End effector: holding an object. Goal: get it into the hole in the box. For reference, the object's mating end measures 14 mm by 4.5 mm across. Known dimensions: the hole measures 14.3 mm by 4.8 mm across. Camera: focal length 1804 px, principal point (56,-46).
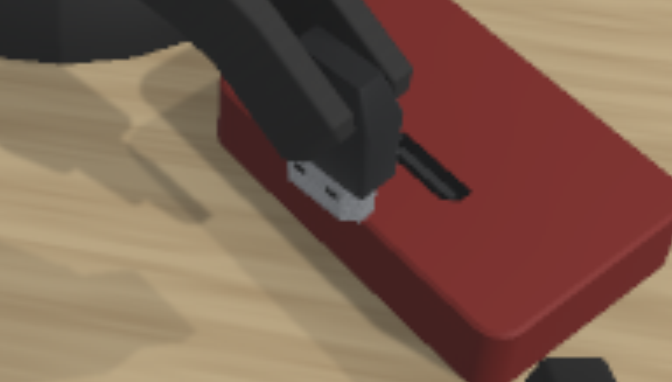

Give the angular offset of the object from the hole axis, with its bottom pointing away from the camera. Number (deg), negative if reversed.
-2
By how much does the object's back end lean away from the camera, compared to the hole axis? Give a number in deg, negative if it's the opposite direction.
+2
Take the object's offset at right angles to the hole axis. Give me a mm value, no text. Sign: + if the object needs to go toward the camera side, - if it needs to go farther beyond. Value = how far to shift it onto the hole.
-13.6
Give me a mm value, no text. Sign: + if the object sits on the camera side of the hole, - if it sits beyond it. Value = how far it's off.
13.6
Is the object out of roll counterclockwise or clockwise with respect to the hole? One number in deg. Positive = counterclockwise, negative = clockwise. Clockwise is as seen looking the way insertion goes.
+4
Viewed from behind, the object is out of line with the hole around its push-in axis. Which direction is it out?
Counterclockwise
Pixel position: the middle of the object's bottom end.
(325,191)
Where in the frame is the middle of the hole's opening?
(426,169)
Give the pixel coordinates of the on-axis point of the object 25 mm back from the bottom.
(336,71)
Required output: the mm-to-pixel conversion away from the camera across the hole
5.4
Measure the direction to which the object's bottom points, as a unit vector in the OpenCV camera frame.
[0.05, 0.72, 0.69]
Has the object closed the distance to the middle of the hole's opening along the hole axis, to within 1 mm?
no
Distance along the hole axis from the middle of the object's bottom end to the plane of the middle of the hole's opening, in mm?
8.6 mm
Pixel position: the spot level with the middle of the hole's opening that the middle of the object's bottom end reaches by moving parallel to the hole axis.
(321,227)
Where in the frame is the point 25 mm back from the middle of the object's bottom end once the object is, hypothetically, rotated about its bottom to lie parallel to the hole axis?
(338,77)
